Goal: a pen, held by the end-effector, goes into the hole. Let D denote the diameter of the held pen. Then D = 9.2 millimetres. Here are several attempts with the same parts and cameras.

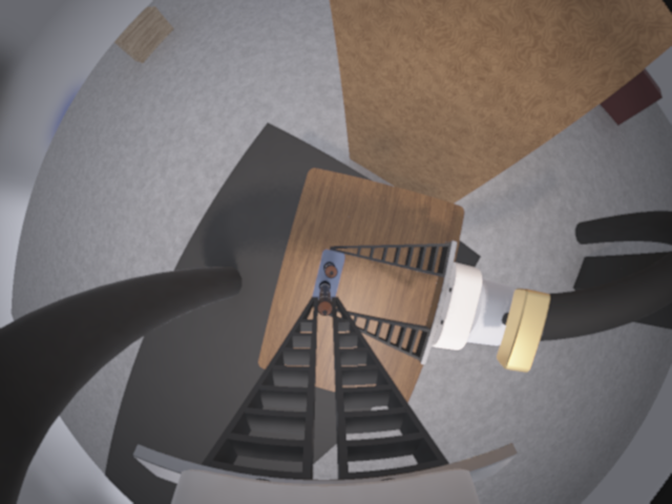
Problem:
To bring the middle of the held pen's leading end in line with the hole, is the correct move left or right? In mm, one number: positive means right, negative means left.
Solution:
0

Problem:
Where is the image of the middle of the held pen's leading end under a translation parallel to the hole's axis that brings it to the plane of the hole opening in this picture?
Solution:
(324, 288)

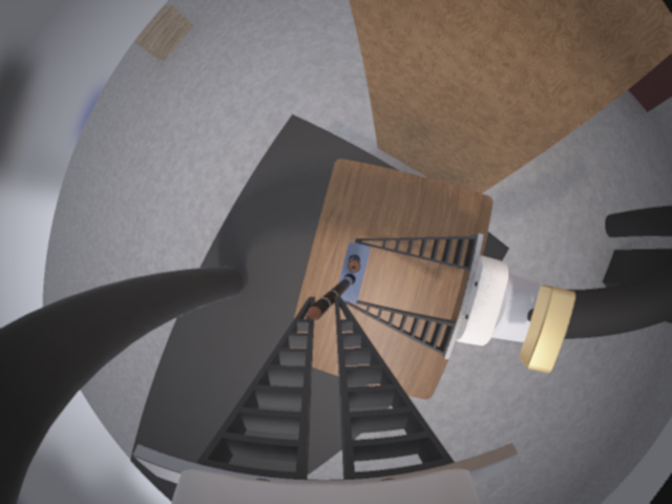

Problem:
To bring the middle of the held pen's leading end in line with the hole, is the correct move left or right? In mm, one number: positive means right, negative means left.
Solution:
2

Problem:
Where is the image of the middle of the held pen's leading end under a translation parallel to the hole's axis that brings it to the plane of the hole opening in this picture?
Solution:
(347, 280)

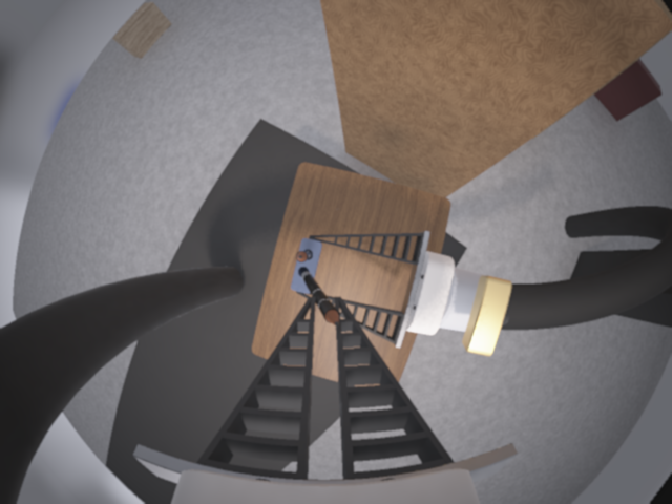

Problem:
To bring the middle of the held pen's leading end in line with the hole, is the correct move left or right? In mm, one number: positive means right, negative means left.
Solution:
-5

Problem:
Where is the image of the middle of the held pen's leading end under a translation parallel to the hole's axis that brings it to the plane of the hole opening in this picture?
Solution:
(308, 273)

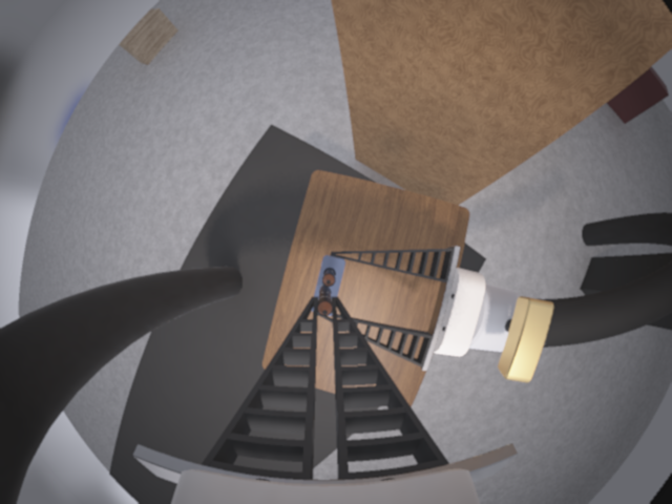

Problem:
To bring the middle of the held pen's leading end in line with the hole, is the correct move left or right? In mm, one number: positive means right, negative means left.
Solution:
0

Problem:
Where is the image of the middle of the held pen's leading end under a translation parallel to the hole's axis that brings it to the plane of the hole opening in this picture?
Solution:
(324, 288)

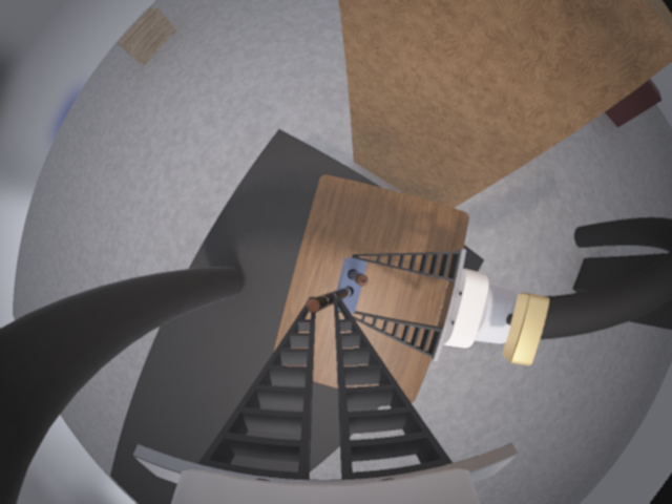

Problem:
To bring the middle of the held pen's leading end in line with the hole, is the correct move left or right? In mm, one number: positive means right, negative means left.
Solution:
5

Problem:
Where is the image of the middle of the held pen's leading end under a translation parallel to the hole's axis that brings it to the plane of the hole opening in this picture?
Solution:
(344, 288)

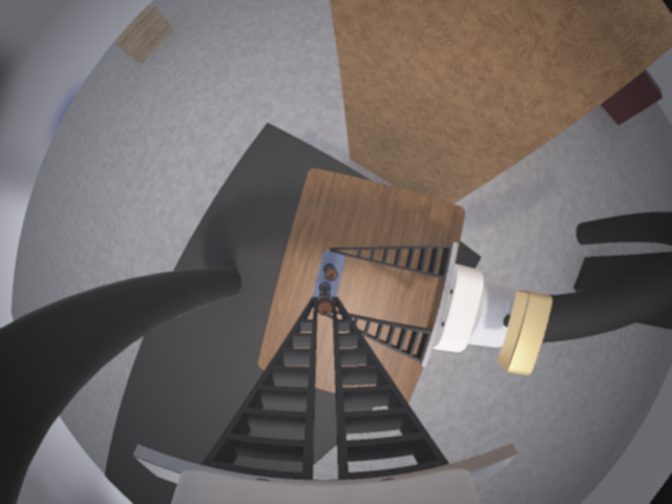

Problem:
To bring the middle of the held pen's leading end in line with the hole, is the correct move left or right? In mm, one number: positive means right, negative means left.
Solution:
0

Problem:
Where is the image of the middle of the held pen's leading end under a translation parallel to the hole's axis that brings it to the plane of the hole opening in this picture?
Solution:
(324, 288)

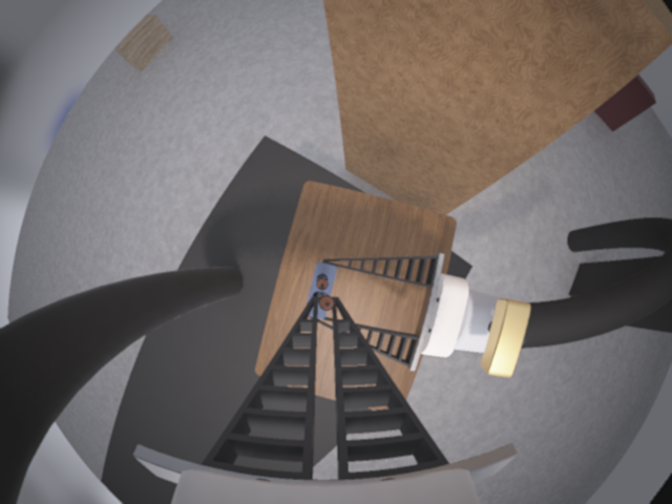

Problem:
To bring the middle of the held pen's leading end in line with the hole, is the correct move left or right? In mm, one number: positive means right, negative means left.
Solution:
-4

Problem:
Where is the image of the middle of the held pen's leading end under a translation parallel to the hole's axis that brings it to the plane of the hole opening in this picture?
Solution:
(322, 294)

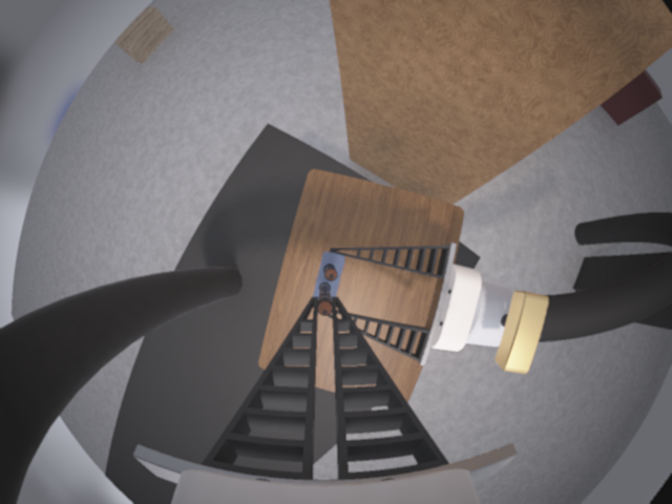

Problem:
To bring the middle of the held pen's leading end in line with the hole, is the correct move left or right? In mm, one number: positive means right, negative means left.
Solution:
0

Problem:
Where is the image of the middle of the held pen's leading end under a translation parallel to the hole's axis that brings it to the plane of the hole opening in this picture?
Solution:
(324, 287)
